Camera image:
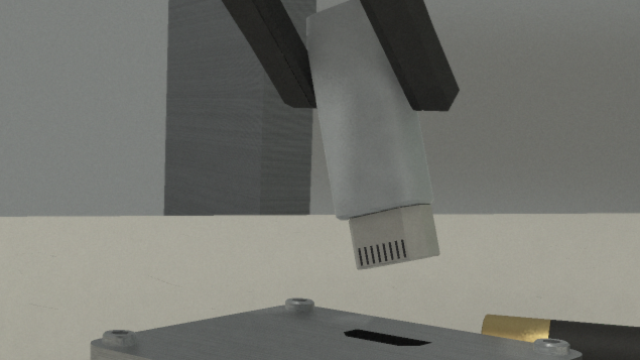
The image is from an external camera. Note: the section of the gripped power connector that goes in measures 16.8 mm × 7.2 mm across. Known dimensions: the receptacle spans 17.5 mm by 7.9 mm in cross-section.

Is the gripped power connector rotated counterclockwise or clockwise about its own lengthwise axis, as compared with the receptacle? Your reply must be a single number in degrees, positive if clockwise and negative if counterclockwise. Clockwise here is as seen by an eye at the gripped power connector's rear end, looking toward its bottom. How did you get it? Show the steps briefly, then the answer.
Across its bottom, its midline runs from [358, 269] to [430, 256]
Matched to the receptacle, that would run from [358, 269] to [430, 256]
So it's rolled about 0°
Final answer: 0

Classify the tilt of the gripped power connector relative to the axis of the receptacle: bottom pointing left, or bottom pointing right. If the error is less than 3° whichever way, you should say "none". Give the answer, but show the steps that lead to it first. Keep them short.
Bottom at [394, 263]
50 mm back along its center line: [350, 18]
If it were straight, that would be at [403, 6]
The difference has a component of 53.5 px left
At about 5.14 px/mm, that's 53.5 / 5.14 = 10.4 mm
Its rear end leans asin(10.4 / 50) = 12° that way, so its bottom points right
Final answer: right

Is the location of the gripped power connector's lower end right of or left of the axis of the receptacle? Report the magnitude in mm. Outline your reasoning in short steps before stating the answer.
Bottom at [394, 263], receptacle at [383, 338]
Gap along the axis ≈ 14.5 mm
Pushed straight in, it lands at [391, 336]
Its miss has a component of 8.1 px right
Scale that way ≈ 5.18 px/mm
Offset = 8.1 / 5.18 = 1.6 mm
Final answer: right, 1.6 mm

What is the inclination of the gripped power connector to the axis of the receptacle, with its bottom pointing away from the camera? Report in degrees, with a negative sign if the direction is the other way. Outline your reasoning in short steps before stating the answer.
If it were straight, the gripped power connector would be seen about 82° from end-on
It's seen about 92° from end-on
Its rear end leans 92 - 82 = 10° farther from the camera, so its bottom points closer to the camera
Final answer: -10
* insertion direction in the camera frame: [-0.02, 1.00, 0.08]
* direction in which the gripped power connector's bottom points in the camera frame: [0.15, 0.98, -0.13]
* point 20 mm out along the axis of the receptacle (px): [386, 236]
